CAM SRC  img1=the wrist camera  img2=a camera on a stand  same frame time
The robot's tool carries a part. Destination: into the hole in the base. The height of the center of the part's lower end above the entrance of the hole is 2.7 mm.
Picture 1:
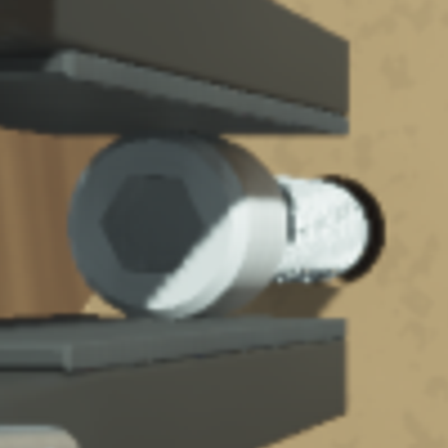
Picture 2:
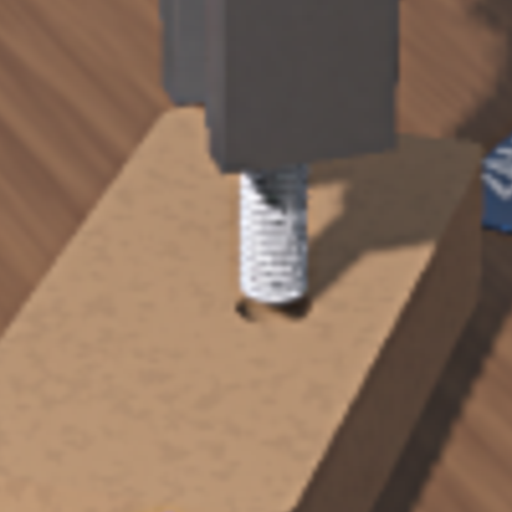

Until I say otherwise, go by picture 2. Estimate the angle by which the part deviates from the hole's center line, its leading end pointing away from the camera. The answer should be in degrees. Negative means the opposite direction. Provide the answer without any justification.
0
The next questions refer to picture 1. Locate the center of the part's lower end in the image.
(320, 231)
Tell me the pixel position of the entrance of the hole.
(332, 231)
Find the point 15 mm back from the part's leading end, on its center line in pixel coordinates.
(245, 228)
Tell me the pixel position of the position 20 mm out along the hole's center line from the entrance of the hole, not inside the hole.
(232, 226)
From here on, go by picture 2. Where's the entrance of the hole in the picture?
(274, 307)
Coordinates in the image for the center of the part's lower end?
(274, 286)
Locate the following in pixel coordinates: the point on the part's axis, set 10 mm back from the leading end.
(274, 210)
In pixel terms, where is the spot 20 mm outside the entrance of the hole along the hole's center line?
(275, 154)
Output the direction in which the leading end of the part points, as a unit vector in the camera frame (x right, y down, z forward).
[0.02, 0.85, 0.52]
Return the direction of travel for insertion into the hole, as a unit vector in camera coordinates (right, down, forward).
[0.02, 0.85, 0.52]
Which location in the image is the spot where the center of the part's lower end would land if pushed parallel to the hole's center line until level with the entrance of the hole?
(273, 307)
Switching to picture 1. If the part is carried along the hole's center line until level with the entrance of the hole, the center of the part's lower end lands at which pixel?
(332, 232)
